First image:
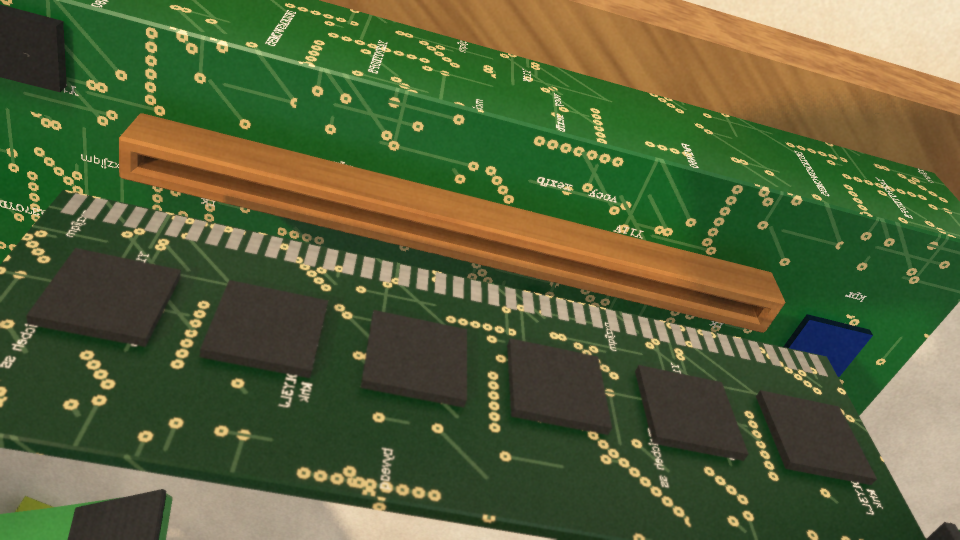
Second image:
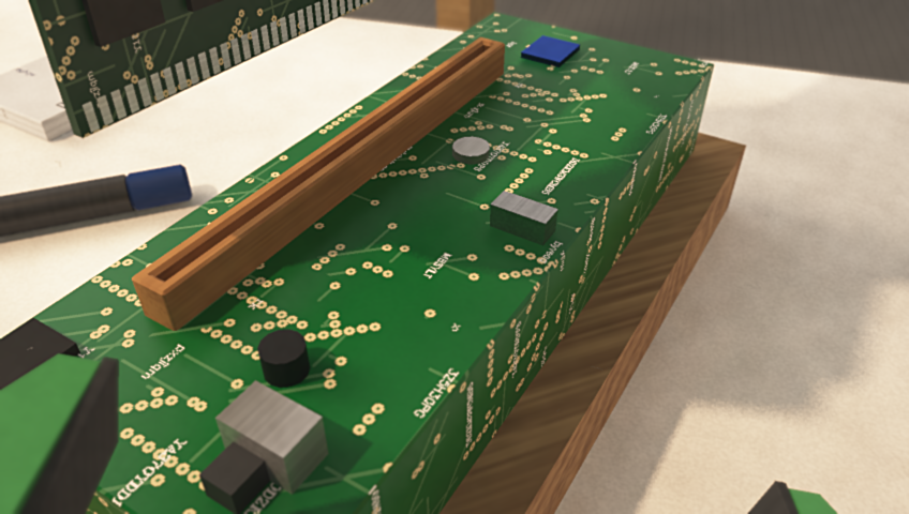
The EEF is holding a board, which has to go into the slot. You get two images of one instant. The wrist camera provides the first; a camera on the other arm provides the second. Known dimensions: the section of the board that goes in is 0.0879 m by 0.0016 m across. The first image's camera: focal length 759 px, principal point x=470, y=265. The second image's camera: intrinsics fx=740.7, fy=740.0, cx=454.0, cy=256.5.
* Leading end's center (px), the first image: x=474, y=284
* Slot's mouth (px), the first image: x=466, y=243
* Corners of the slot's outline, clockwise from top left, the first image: x=150, y=160, x=753, y=308, x=747, y=317, x=149, y=172
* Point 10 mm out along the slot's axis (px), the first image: x=463, y=289
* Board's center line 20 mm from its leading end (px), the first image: x=475, y=419
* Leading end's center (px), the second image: x=316, y=26
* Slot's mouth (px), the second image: x=360, y=132
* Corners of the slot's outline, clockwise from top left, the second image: x=164, y=265, x=479, y=44, x=487, y=47, x=174, y=270
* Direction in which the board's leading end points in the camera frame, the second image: [-0.01, 0.79, 0.61]
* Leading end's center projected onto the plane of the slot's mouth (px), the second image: x=327, y=122
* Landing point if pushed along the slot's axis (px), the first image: x=478, y=201

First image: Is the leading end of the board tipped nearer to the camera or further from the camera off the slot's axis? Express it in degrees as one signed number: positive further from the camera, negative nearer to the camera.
1

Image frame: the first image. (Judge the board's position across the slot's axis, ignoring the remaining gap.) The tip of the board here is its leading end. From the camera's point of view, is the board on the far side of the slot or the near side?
The near side

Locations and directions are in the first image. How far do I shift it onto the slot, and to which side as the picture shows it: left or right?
1 mm to the left

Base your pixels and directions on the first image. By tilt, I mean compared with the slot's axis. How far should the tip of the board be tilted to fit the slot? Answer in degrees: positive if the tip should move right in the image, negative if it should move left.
+2°

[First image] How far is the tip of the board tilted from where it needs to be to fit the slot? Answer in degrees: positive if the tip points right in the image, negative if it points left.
-2°

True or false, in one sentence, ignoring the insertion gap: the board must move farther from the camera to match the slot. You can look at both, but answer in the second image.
False, it must not move farther from the camera.

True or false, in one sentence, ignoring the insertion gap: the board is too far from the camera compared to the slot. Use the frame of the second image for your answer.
True, it is too far from the camera.
